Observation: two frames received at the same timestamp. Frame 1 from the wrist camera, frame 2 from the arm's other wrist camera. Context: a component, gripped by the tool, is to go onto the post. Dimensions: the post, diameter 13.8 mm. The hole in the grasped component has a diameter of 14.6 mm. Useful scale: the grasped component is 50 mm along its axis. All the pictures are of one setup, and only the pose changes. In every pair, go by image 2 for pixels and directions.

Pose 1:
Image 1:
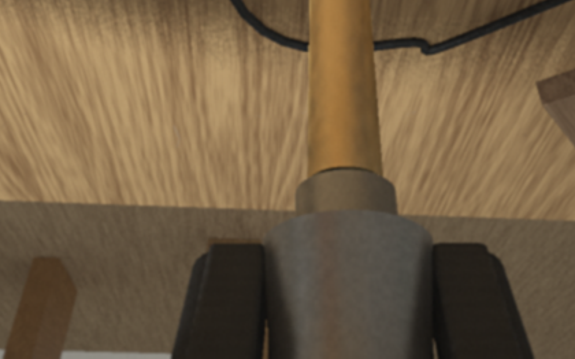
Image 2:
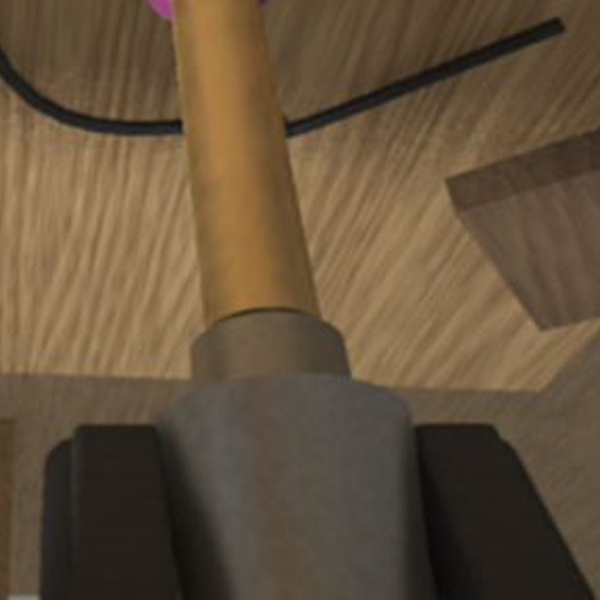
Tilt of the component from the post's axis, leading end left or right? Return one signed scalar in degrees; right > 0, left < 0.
0
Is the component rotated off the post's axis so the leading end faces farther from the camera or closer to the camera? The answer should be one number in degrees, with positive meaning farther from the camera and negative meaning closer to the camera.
0
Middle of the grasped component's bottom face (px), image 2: (266, 346)

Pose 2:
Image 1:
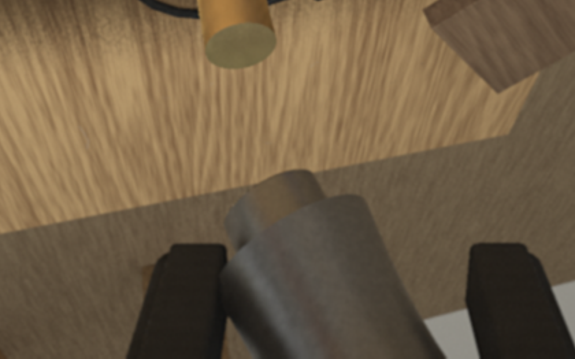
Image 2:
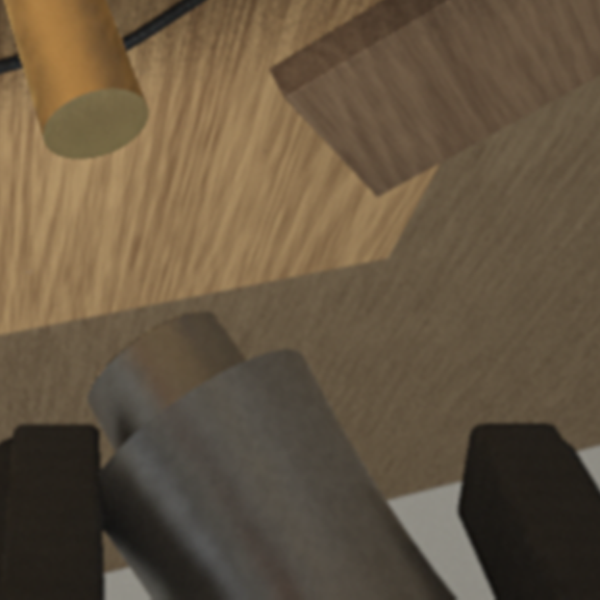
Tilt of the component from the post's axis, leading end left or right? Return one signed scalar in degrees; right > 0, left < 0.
-14
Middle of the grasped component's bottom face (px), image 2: (153, 360)

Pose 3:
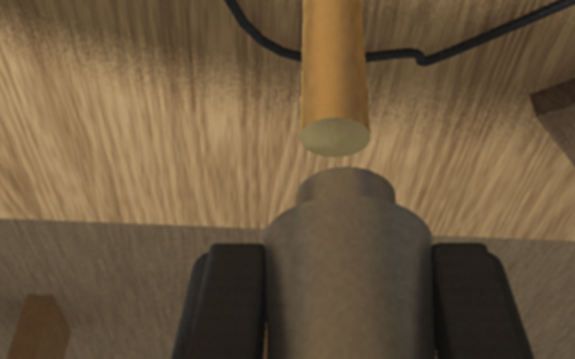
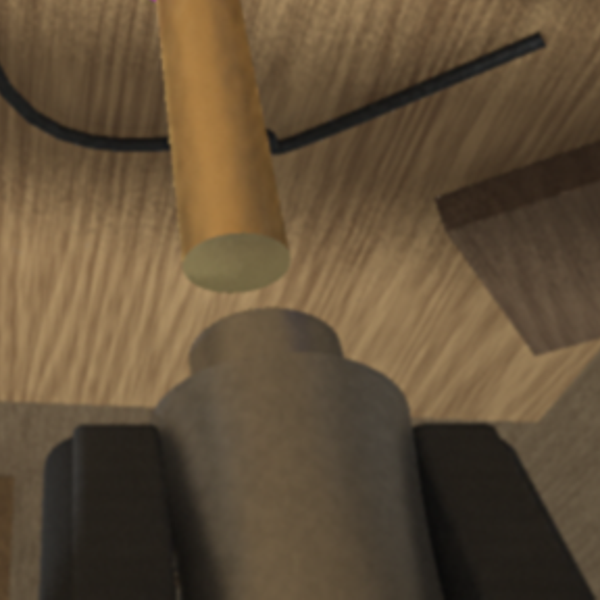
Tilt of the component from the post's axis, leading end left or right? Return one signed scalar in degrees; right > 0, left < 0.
-1
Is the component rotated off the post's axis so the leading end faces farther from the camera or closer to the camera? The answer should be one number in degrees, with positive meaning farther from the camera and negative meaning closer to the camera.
6
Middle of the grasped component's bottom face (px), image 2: (264, 352)

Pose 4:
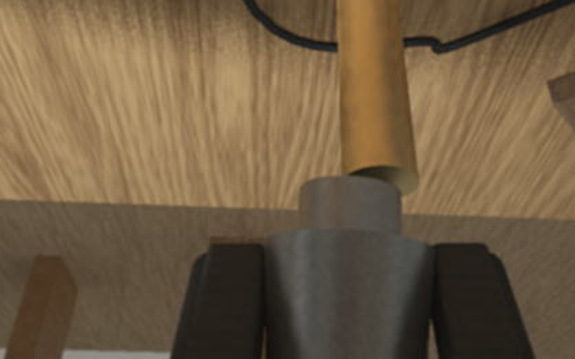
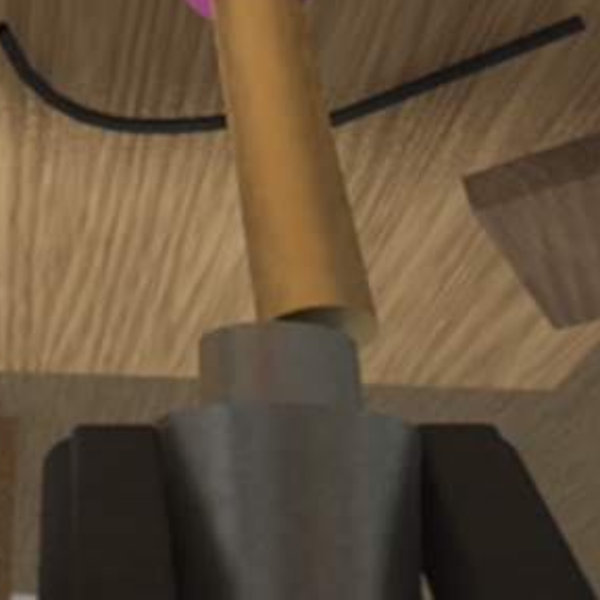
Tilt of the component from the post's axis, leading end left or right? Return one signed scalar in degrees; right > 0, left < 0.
5
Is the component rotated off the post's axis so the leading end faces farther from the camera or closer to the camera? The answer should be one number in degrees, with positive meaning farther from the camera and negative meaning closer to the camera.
-9
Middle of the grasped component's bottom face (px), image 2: (276, 343)

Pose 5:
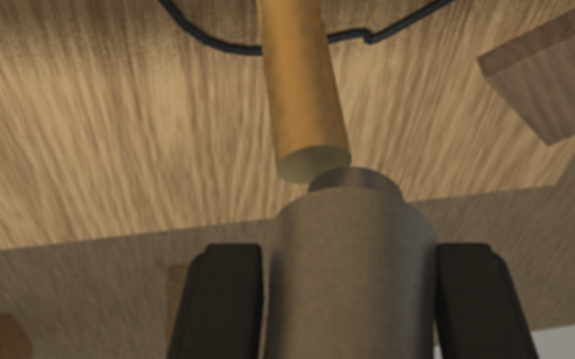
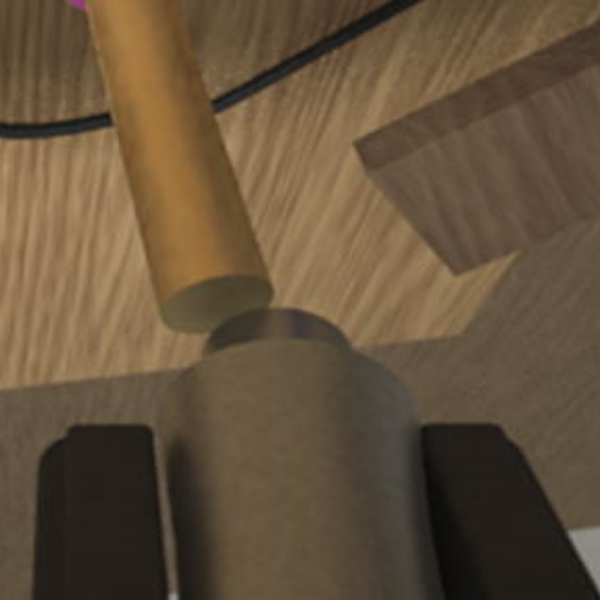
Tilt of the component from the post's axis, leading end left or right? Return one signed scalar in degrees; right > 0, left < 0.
9
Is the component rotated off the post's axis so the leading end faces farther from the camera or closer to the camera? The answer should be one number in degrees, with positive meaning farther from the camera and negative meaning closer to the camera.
18
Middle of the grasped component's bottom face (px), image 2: (276, 358)
